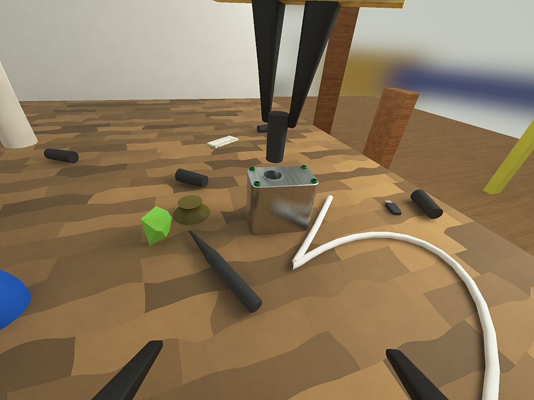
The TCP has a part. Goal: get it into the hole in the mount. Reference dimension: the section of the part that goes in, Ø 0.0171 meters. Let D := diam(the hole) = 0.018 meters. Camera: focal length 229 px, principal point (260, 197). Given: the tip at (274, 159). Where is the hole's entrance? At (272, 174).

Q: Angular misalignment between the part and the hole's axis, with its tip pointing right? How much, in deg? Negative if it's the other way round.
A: 0
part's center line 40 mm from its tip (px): (278, 116)
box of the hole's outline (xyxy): [263, 170, 281, 179]
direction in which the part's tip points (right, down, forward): [-0.06, 0.82, 0.56]
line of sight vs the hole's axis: 62°
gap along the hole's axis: 16.9 mm
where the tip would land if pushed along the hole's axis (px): (272, 174)
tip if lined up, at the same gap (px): (274, 159)
